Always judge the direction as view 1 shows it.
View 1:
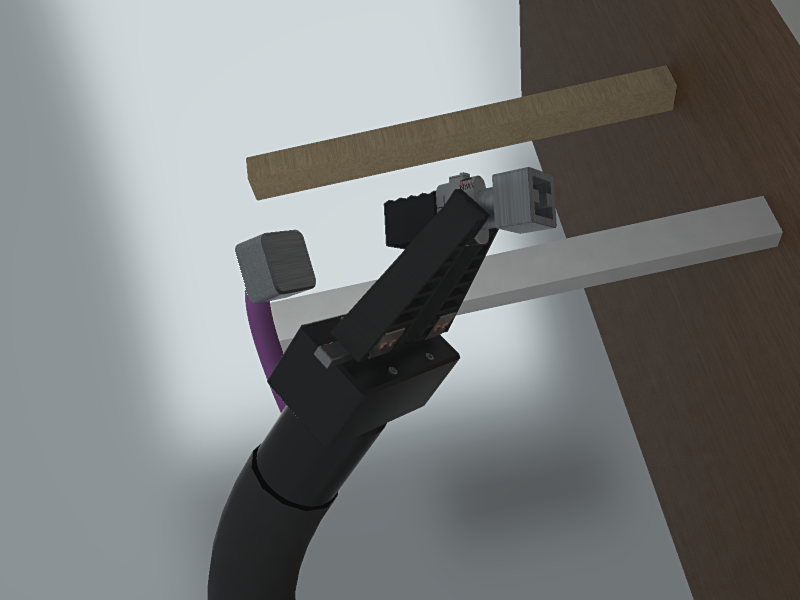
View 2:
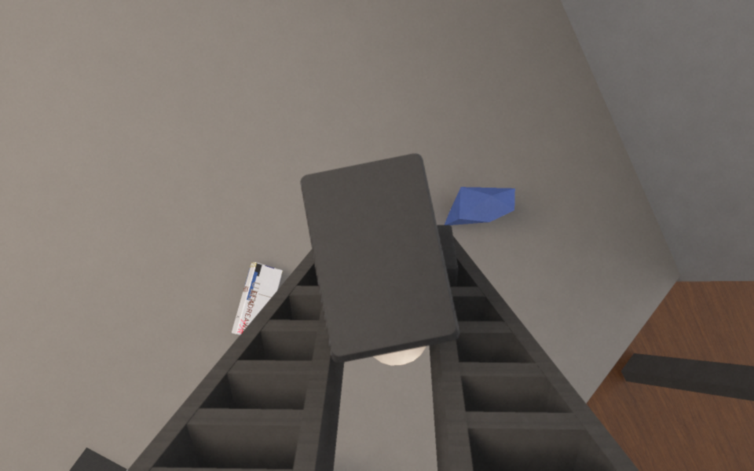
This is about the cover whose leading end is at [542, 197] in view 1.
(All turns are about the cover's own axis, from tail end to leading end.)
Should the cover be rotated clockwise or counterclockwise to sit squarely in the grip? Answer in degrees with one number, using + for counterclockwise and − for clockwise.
+11

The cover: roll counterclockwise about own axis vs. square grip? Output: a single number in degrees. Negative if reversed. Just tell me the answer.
-11
